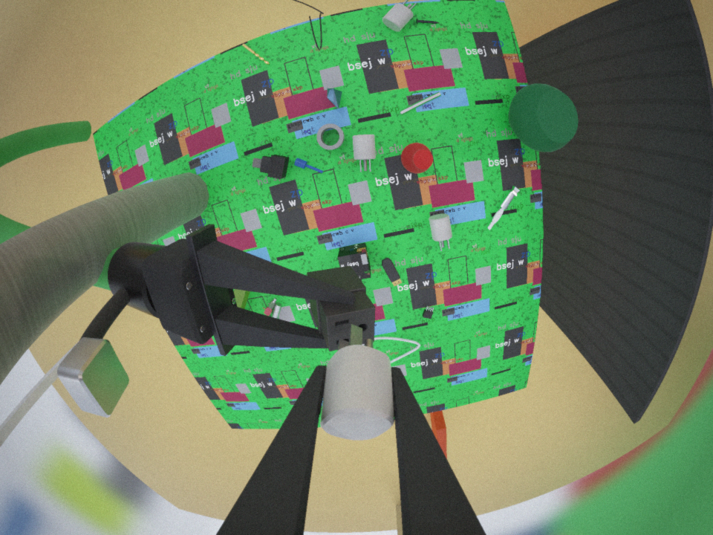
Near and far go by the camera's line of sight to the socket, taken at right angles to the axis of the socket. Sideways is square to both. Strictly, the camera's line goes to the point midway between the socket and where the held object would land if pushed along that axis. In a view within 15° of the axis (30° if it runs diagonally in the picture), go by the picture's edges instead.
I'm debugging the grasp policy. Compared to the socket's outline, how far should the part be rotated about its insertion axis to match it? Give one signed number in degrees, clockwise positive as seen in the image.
-28°
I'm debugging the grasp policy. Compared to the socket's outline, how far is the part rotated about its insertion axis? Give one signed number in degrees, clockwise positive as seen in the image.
28°
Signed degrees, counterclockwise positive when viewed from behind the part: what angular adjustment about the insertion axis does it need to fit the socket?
+28
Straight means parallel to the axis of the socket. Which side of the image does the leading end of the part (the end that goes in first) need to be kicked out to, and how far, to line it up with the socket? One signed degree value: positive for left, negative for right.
21°
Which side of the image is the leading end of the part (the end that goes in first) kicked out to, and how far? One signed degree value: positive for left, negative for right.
-21°
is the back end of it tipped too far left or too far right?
left
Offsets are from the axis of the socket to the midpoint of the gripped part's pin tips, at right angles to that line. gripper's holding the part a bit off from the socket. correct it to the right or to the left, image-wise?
to the left
